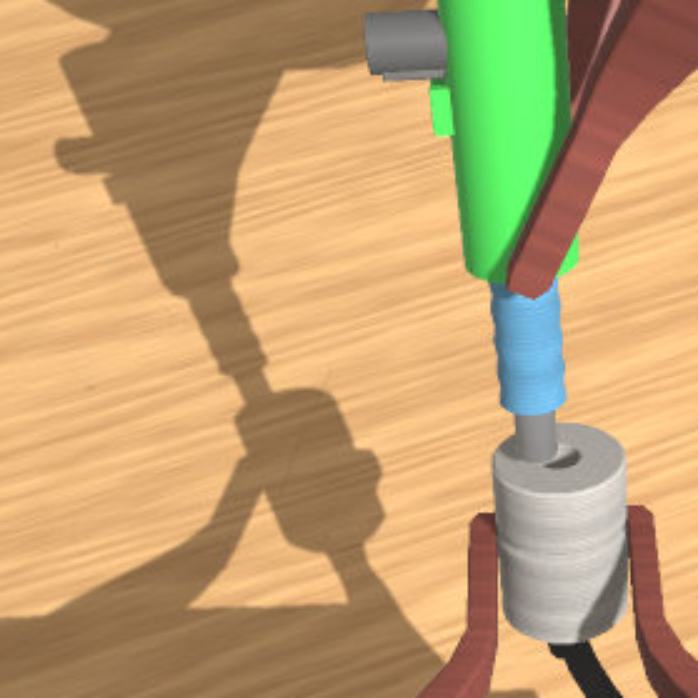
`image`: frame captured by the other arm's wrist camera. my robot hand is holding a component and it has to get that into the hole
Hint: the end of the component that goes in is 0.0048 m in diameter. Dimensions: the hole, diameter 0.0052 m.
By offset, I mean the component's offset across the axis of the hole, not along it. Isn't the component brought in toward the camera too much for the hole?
Yes
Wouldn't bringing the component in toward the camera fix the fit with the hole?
No
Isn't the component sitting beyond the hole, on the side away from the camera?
No
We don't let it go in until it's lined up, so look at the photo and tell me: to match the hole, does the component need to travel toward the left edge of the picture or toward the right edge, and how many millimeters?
Toward the right edge, 2.5 mm
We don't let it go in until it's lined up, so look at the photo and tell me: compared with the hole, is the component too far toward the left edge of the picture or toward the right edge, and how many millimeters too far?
Toward the left edge, 2.5 mm
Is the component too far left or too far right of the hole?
left
